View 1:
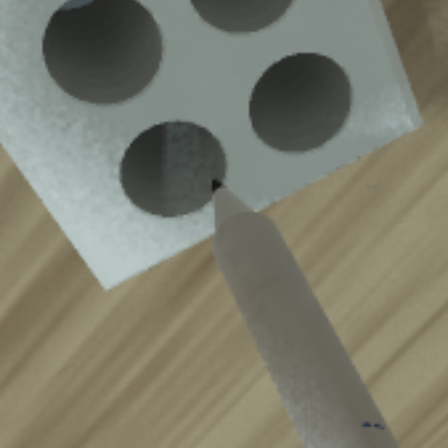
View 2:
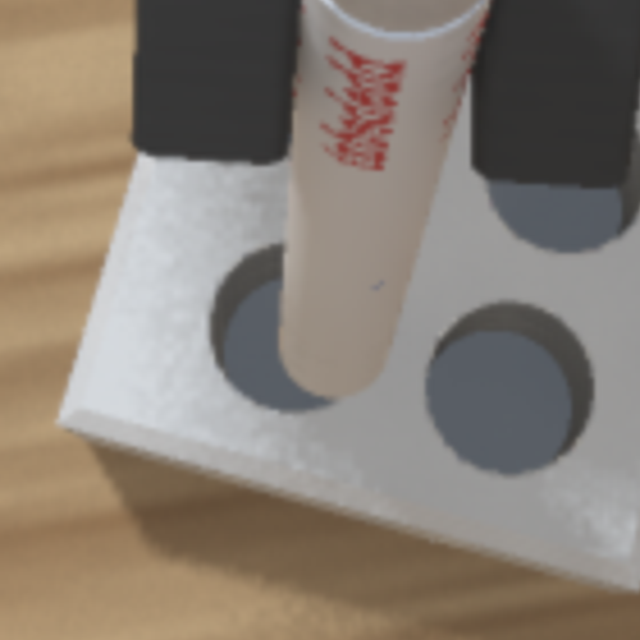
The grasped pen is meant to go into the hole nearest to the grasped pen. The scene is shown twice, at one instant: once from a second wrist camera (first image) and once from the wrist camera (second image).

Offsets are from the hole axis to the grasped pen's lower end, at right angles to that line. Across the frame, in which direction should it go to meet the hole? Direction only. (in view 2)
left

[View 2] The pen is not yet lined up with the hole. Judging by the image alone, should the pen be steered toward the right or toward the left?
Toward the left

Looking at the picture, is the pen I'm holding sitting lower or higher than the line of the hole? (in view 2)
lower

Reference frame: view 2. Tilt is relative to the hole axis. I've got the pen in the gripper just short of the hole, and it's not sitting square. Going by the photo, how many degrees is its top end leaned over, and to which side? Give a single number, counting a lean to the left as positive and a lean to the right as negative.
-2°

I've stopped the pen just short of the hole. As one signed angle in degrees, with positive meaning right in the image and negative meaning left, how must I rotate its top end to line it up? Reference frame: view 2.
-2°

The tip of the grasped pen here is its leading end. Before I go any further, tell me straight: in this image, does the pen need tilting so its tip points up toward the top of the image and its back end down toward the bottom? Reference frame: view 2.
Yes

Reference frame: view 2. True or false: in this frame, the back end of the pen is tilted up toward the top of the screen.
True

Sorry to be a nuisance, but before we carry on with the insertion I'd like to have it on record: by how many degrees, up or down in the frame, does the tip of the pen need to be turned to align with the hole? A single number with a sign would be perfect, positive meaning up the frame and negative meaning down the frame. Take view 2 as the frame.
+5°
